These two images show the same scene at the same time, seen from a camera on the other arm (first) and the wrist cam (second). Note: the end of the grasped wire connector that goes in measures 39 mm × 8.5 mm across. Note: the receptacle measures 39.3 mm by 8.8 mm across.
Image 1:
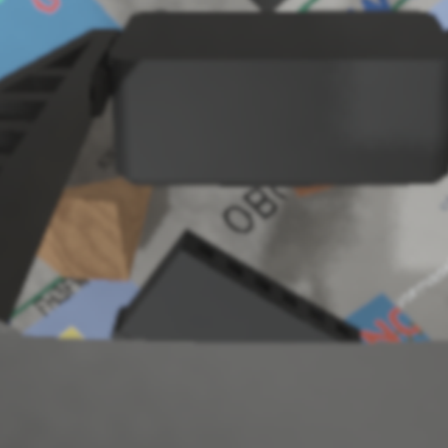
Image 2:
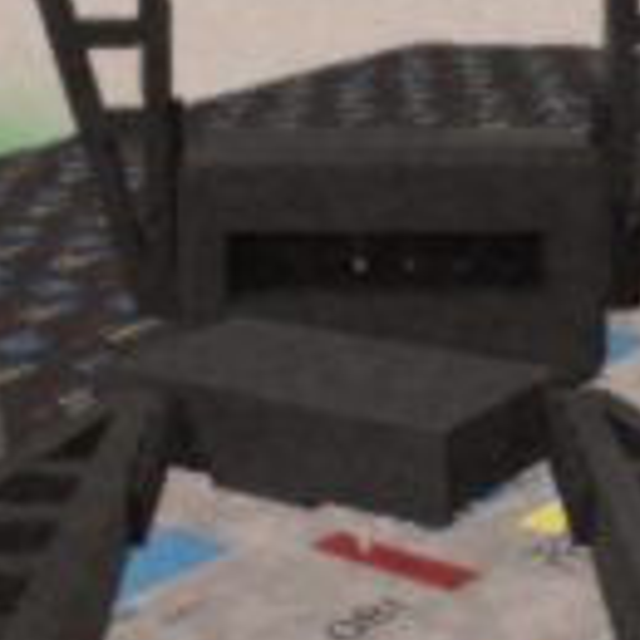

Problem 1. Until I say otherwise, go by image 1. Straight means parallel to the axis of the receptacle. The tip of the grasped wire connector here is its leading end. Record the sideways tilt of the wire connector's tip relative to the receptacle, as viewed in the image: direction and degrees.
Right, 35°
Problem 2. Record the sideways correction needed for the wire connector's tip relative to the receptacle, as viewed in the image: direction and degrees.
Left, 35°
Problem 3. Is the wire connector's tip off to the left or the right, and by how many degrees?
The right, 35°
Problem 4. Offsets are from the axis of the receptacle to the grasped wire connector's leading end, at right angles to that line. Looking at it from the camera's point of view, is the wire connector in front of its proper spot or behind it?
behind
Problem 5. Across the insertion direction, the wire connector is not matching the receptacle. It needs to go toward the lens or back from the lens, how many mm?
Toward the lens, 6 mm.
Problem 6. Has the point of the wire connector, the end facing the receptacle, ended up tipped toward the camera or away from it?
Toward the camera
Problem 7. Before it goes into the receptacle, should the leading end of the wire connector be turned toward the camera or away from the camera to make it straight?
away
